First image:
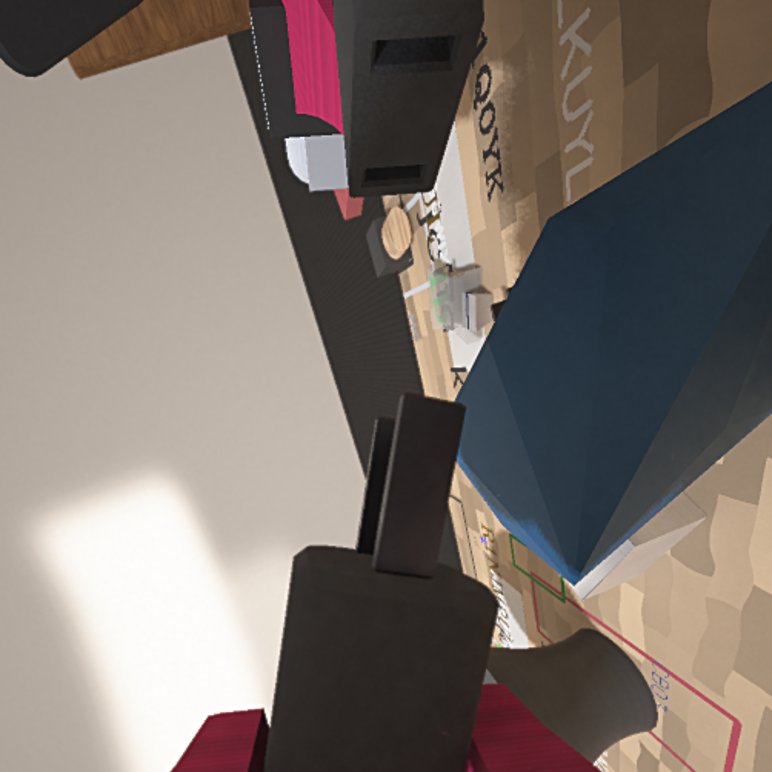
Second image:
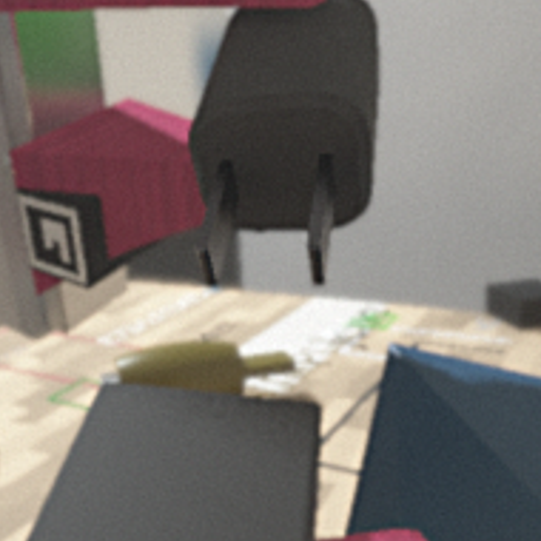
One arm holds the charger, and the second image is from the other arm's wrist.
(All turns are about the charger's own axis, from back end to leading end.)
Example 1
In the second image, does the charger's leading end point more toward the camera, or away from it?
toward
